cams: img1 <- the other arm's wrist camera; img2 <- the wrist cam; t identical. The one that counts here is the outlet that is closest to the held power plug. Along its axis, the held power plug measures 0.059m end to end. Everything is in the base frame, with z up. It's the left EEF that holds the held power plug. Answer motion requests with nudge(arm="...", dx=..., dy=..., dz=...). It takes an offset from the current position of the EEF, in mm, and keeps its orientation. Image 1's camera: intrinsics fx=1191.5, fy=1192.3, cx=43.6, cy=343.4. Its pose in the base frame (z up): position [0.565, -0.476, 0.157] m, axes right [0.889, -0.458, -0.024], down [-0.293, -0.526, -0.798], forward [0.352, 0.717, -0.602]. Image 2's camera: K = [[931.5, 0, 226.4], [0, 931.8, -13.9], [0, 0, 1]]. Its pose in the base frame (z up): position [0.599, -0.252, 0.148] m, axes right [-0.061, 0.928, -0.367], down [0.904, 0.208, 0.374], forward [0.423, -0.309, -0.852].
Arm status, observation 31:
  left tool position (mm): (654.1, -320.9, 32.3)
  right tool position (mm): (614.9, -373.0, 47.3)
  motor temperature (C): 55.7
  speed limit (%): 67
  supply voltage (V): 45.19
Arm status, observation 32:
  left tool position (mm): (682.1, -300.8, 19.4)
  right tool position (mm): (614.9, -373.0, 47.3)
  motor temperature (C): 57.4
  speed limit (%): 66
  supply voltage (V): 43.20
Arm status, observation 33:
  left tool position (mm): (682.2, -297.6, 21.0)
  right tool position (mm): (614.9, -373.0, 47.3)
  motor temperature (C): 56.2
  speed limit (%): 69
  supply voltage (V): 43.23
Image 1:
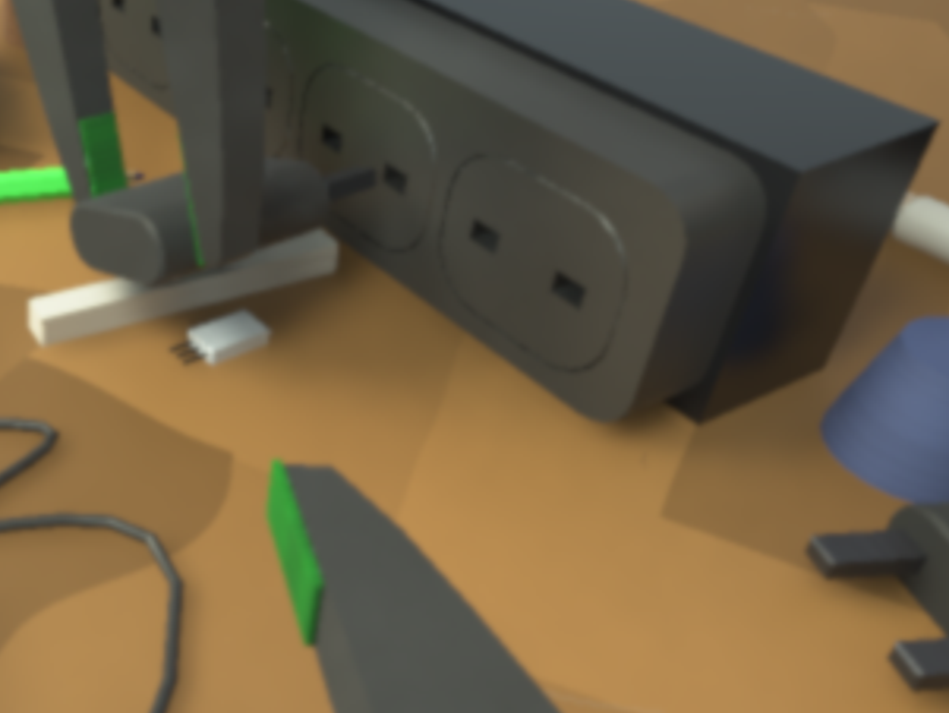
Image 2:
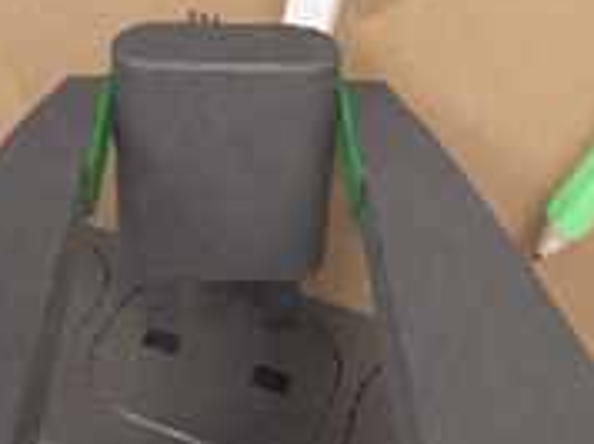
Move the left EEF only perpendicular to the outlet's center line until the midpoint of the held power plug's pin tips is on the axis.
nudge(arm="left", dx=0.0, dy=0.0, dz=1.5)
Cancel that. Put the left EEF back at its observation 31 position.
nudge(arm="left", dx=-28.1, dy=-23.3, dz=11.3)
